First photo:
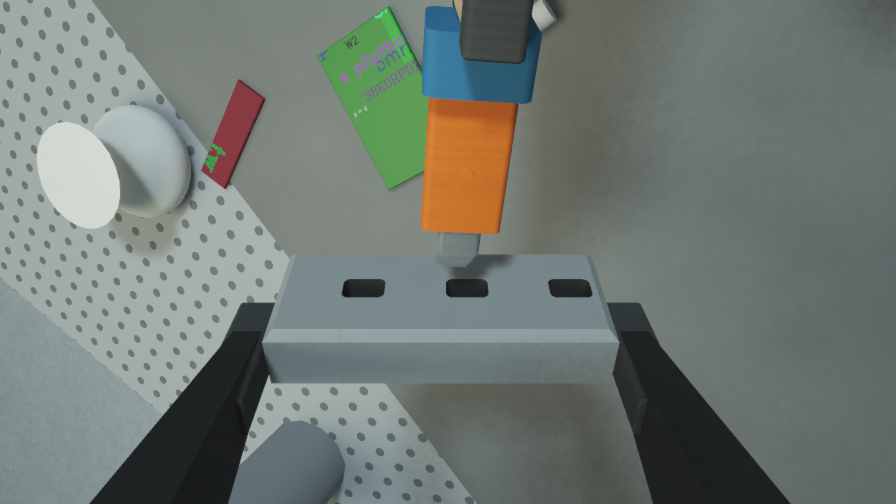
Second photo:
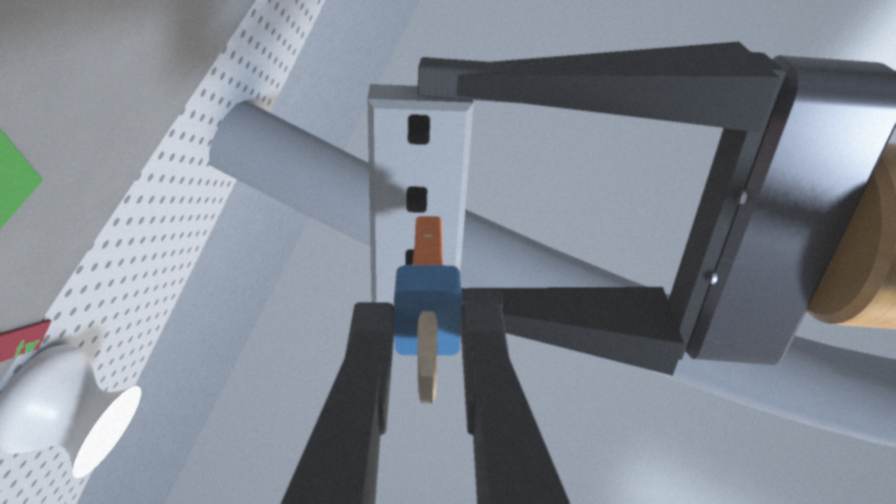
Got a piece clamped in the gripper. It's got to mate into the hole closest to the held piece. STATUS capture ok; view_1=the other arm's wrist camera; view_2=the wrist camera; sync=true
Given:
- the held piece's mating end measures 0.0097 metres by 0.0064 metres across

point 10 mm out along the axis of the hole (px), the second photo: (416, 214)
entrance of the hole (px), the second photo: (416, 199)
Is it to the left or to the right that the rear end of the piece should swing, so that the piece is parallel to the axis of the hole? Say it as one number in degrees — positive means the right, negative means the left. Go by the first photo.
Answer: -4
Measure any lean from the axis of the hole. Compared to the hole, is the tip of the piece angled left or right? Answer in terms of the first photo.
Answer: Left.
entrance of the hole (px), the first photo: (467, 288)
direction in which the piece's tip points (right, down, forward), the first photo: [-0.08, 0.82, 0.57]
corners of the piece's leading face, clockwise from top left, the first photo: (444, 257), (466, 258), (467, 267), (444, 266)
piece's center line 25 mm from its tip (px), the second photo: (428, 262)
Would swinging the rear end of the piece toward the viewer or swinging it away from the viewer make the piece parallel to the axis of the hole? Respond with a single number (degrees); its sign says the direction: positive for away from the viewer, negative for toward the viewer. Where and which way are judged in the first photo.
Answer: -1
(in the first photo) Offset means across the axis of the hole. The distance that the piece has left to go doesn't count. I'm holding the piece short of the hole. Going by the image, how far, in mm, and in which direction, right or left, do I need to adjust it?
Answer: 2.9 mm, right
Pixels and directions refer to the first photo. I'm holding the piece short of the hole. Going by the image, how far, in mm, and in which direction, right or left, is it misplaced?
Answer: 2.9 mm, left
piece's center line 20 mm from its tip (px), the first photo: (463, 188)
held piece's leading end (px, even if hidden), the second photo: (428, 224)
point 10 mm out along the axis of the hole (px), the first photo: (468, 256)
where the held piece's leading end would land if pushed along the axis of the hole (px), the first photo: (455, 298)
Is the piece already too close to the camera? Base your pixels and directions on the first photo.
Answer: Yes
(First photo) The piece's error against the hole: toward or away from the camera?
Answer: Toward
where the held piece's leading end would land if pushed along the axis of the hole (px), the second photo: (428, 207)
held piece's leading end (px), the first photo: (455, 262)
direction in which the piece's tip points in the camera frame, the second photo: [-0.02, -0.50, 0.86]
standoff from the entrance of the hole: 11.1 mm
